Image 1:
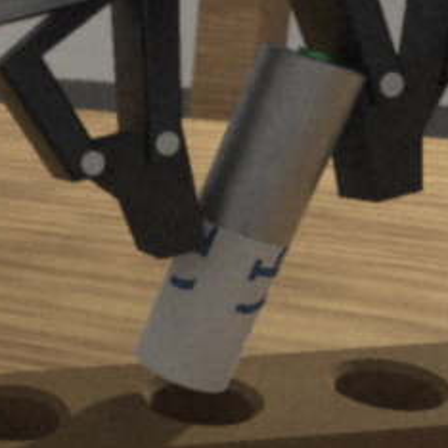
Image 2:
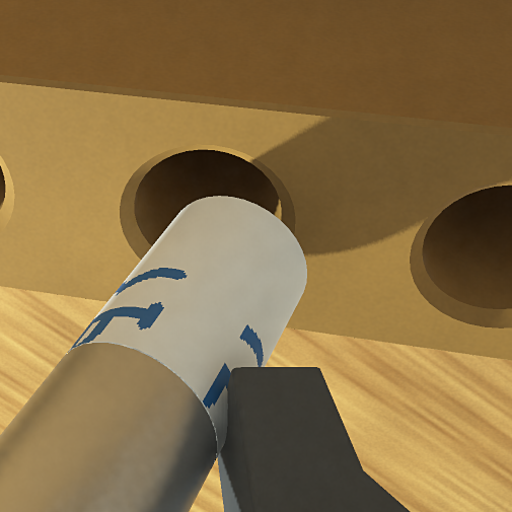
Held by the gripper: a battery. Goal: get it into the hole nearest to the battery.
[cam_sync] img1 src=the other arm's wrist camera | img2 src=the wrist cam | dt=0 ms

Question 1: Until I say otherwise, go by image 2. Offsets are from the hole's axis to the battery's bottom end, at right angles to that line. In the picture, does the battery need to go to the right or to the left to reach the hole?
It needs to go to the left.
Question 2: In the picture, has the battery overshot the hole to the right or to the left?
It has overshot to the right.
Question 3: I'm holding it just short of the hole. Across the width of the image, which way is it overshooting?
To the right.
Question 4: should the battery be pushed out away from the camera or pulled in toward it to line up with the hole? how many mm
pulled in toward the camera, 1.6 mm
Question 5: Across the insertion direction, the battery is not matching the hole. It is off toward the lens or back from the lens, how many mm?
Back from the lens, 1.6 mm.
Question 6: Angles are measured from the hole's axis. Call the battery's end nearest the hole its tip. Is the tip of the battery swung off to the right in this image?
Yes.
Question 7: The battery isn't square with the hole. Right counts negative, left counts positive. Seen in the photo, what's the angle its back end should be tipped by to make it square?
-18°
